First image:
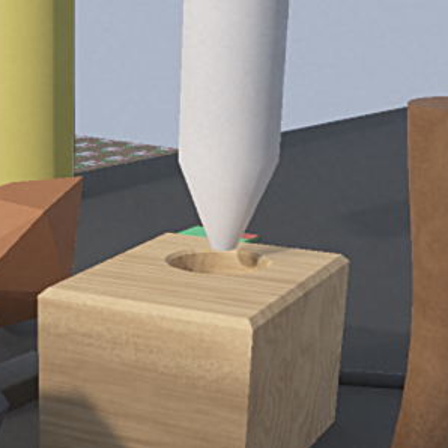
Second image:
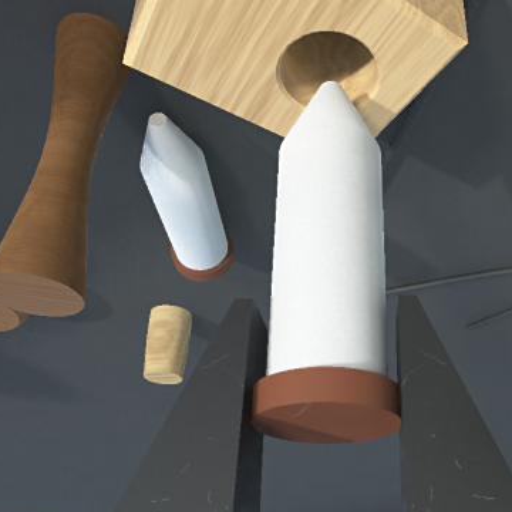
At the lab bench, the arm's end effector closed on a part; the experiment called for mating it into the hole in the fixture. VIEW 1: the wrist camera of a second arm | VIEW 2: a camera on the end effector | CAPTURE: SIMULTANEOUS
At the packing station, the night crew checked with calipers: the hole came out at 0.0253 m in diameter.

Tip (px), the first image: (223, 248)
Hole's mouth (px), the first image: (218, 260)
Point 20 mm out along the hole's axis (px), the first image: (221, 181)
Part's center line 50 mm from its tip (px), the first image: (234, 40)
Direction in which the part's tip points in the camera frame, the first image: [0.00, 0.92, 0.39]
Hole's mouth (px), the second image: (328, 77)
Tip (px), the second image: (331, 90)
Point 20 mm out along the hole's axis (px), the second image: (327, 137)
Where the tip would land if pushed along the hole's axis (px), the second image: (331, 81)
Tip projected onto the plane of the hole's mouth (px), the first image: (223, 260)
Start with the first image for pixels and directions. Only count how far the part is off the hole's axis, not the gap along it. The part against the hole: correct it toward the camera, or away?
toward the camera
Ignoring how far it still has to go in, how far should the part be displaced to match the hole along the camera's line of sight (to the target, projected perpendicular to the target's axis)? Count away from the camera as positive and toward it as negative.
-0.9 mm
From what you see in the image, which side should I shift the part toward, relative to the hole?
The left
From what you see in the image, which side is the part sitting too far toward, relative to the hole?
The right
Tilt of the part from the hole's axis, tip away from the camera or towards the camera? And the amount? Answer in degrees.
0°
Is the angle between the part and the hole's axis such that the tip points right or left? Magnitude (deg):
0°
